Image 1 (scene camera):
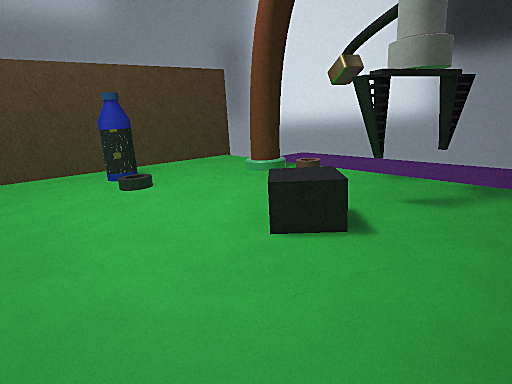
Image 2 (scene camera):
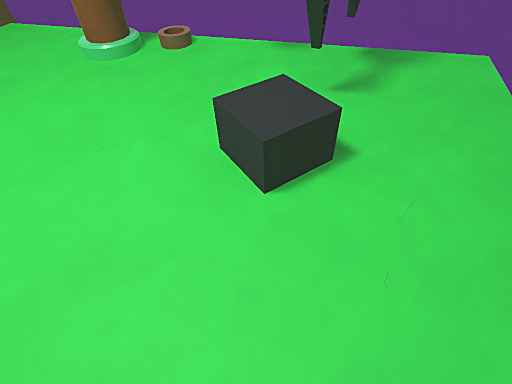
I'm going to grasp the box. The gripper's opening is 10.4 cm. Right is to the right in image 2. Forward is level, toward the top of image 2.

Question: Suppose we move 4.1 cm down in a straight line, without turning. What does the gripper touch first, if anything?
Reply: Nothing
